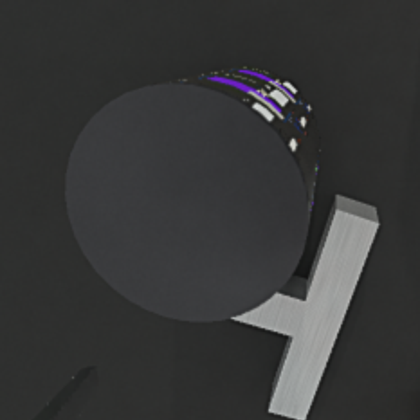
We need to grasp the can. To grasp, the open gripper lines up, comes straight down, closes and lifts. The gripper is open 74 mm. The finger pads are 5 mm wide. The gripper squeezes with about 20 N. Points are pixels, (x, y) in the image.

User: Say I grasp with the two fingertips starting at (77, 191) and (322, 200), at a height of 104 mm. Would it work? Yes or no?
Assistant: Yes
